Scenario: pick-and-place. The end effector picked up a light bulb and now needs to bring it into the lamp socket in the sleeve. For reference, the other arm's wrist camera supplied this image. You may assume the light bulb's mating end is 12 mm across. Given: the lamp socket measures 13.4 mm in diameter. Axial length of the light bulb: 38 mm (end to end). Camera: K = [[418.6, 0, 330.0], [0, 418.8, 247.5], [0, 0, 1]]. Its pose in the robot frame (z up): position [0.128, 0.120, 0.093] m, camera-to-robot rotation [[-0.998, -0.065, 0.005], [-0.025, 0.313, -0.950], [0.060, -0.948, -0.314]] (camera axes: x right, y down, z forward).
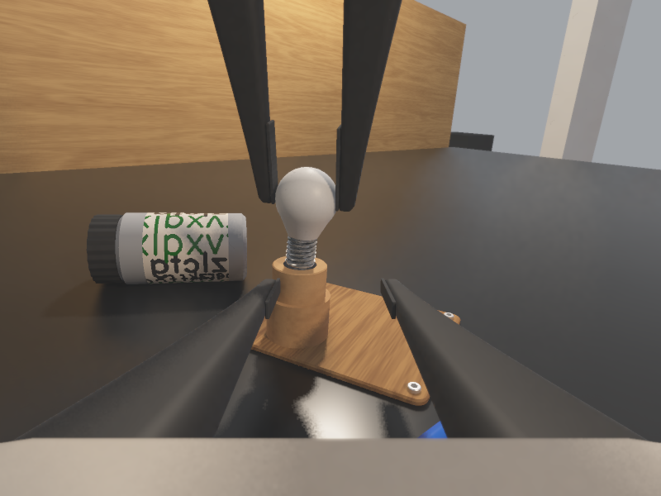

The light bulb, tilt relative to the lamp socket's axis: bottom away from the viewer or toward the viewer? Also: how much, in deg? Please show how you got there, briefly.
Bottom at (299, 262)
30 mm back along its center line: (308, 189)
If it were straight, that would be at (302, 187)
The difference has a component of 1.1 px toward the viewer
At about 0.49 px/mm, that's 1.1 / 0.49 = 2.2 mm
Its top leans asin(2.2 / 30) = 4° that way, so its bottom points away from the viewer
=> Away, 4°
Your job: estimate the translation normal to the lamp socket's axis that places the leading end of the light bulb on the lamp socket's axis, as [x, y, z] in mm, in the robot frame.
[0.0, -0.2, 0.0]
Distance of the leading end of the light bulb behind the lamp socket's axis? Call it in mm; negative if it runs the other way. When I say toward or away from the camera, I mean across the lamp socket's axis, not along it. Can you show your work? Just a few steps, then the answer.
Bottom at (299, 262), lamp socket at (300, 264)
Gap along the axis ≈ 0.7 mm
Pushed straight in, it lands at (299, 264)
Its miss has a component of 0.2 px toward the viewer
Scale that way ≈ 0.89 px/mm
Offset = 0.2 / 0.89 = 0.2 mm
=> -0.2
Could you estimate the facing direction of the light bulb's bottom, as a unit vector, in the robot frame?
[0.07, -0.07, -1.00]
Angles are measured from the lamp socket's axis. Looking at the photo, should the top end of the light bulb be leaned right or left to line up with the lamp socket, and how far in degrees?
Left, 4°
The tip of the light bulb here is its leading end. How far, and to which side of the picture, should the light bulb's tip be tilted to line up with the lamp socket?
4° to the right
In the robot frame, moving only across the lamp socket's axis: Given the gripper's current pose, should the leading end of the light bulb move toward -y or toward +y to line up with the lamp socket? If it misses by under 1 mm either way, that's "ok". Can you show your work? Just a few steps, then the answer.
Move to the right ≈ 0.1 mm, along [-1.00, -0.08, 0.00]
Move away from the viewer ≈ 0.2 mm, along [0.08, -1.00, 0.00]
y: 0.1 × -0.08 + 0.2 × -1.0 = -0.2 mm
=> ok
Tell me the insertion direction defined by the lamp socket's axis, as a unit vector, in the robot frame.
[0.00, 0.00, -1.00]
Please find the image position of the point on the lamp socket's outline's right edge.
(316, 264)
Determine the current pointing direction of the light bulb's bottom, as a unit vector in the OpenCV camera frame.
[-0.13, 0.92, 0.38]
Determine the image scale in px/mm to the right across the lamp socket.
2.5
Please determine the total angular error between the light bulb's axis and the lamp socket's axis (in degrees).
6°
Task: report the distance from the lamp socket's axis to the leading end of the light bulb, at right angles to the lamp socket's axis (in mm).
0.2 mm
